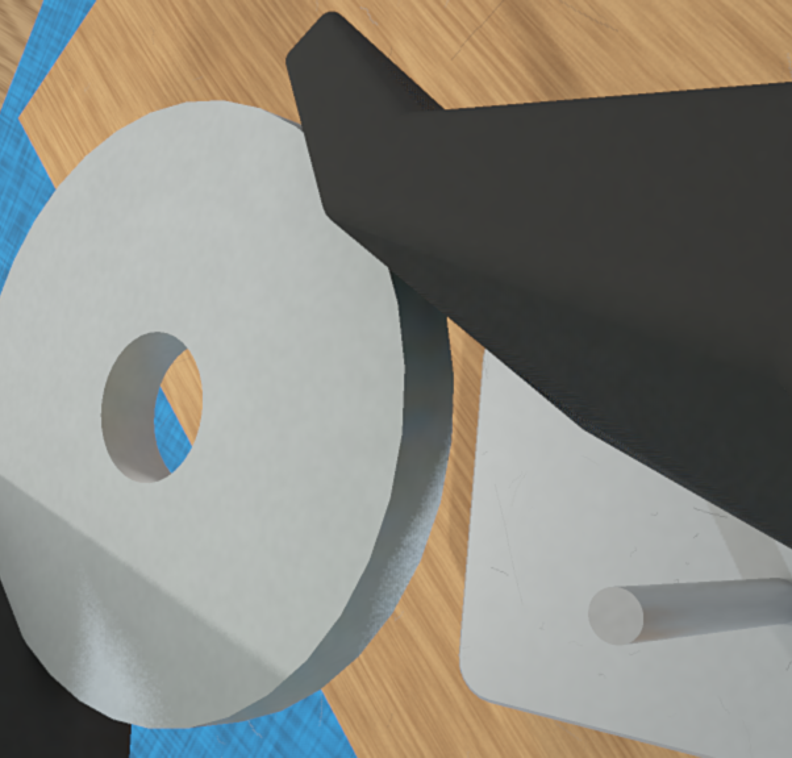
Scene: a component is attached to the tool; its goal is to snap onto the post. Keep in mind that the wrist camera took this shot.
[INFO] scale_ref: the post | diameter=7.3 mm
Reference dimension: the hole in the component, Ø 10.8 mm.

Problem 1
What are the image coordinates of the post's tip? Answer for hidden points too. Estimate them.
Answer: [615, 615]
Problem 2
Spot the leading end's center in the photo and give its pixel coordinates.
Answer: [203, 413]
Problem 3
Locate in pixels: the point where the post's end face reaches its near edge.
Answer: [643, 617]
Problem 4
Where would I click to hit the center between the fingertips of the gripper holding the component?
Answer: [203, 354]
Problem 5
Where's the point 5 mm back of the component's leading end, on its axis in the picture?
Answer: [152, 407]
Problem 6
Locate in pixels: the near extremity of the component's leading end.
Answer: [456, 386]
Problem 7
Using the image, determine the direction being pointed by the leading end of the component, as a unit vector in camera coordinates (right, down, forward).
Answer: [0.73, 0.11, 0.68]
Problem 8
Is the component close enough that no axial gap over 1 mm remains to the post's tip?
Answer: No
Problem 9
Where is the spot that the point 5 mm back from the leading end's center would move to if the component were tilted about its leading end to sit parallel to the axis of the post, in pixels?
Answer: [154, 408]
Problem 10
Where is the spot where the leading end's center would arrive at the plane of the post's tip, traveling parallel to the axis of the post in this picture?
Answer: [675, 465]
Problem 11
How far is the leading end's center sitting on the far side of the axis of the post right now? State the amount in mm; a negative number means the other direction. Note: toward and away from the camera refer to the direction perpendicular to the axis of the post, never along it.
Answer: -8.5
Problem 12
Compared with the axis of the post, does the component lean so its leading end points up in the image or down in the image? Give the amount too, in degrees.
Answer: Down, 1°
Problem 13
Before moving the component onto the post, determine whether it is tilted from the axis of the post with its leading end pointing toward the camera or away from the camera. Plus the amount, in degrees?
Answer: Toward, 1°
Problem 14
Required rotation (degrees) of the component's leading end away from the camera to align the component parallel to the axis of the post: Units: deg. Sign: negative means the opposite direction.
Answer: 1
